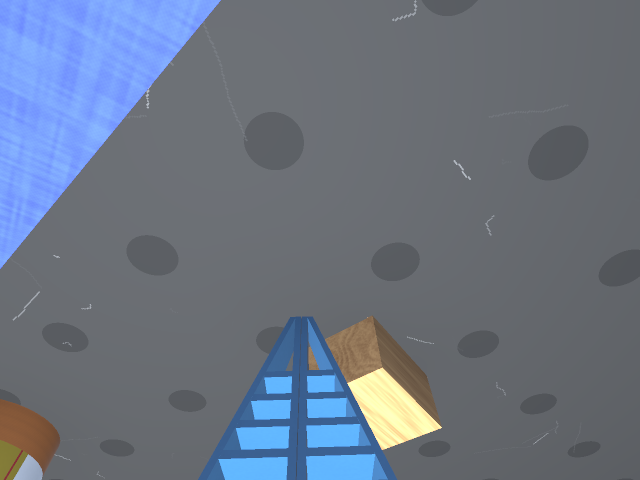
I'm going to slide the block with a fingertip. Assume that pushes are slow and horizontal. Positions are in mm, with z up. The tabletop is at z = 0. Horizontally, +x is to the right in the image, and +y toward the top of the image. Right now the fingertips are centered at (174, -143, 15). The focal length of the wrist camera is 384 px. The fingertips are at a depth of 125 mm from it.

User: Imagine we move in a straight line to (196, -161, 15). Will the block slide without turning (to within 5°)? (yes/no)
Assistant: no
